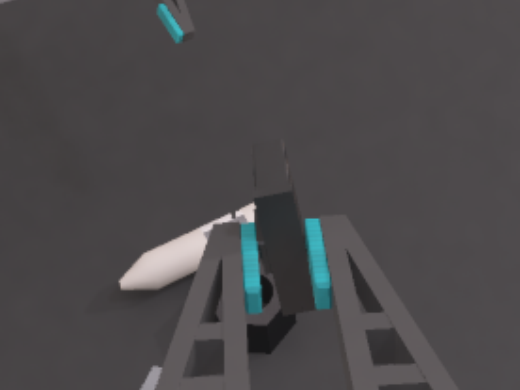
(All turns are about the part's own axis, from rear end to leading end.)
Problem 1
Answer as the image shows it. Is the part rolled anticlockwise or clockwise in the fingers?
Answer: anticlockwise

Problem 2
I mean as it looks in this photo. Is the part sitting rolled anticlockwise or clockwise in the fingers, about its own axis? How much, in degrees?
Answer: 8° anticlockwise

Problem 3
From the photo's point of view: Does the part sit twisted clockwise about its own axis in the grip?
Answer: no

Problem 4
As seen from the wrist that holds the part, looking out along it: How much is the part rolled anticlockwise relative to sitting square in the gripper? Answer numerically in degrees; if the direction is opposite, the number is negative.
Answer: +8
